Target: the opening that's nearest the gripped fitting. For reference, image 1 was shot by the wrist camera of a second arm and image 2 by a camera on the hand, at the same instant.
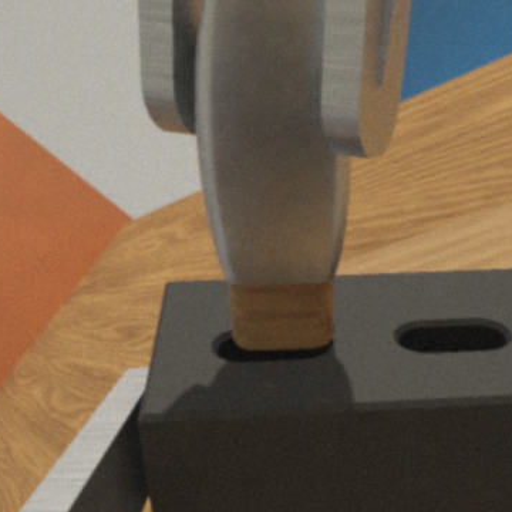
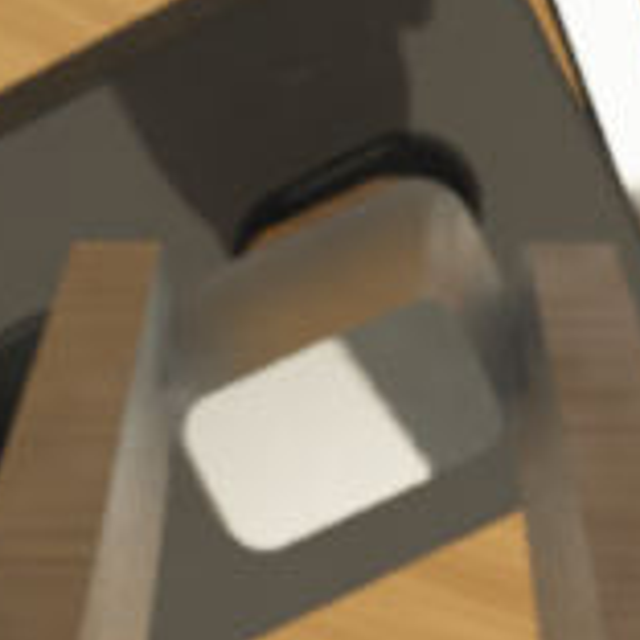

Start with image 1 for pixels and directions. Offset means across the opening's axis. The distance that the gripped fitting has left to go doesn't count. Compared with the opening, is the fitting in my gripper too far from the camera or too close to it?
It's too far from the camera.
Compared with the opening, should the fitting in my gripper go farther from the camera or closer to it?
It should go closer to the camera.
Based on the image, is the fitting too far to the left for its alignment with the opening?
No
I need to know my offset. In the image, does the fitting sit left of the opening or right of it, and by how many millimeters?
Right of it, 1.6 mm
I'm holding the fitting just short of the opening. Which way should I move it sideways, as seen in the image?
Left.
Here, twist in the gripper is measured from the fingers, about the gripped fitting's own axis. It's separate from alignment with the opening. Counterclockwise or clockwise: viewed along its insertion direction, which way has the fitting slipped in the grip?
It has slipped counterclockwise in the grip.
